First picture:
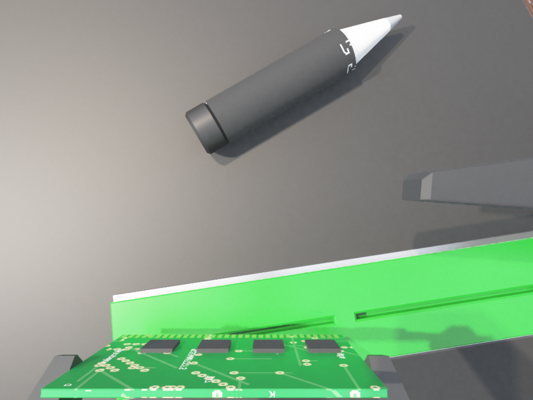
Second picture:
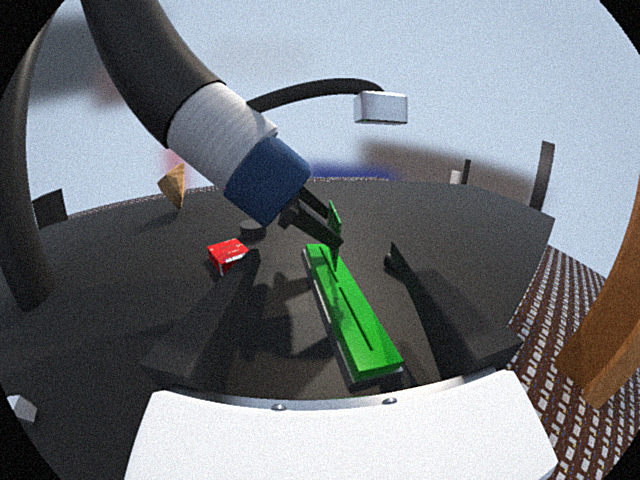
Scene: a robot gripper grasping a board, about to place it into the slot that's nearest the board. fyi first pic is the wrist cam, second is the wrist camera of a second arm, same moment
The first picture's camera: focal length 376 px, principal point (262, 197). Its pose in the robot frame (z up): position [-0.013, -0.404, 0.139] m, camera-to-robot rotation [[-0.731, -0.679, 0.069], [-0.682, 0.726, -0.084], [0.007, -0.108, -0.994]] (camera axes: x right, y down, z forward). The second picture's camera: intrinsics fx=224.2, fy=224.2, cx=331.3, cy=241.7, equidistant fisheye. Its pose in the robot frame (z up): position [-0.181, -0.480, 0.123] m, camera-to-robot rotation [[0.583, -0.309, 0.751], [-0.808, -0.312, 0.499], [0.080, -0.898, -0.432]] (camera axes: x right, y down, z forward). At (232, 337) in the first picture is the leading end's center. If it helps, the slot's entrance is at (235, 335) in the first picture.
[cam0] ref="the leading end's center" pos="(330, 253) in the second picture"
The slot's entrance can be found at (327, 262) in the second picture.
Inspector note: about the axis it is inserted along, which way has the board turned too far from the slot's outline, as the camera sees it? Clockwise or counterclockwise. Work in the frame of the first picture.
clockwise
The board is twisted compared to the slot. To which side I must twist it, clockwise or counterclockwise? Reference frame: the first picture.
Counterclockwise
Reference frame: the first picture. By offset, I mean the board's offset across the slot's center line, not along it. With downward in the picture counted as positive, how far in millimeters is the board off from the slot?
-1.2 mm
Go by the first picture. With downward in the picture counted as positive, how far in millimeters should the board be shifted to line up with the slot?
+1.2 mm
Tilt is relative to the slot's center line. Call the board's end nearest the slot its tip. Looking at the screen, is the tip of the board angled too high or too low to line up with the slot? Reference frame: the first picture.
Too high
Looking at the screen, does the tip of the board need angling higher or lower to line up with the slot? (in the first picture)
Lower
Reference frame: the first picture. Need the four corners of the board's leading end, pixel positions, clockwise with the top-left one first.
(127, 334), (337, 334), (337, 340), (127, 340)
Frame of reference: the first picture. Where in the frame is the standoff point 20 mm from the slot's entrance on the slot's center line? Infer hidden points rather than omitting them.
(229, 348)
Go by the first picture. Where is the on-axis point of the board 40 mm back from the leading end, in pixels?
(215, 389)
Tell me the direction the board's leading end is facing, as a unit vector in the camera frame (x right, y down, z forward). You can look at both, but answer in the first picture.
[0.00, 0.12, 0.99]
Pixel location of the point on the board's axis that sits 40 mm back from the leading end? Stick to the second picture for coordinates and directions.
(334, 212)
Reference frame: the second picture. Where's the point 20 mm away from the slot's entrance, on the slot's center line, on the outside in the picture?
(330, 243)
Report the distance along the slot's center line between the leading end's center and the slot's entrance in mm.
10.1 mm
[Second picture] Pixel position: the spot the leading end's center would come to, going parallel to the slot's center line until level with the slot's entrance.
(328, 262)
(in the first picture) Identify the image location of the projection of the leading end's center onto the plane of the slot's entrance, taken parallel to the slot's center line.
(235, 331)
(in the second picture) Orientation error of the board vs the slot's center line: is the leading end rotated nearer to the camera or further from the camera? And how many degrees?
Further, 1°
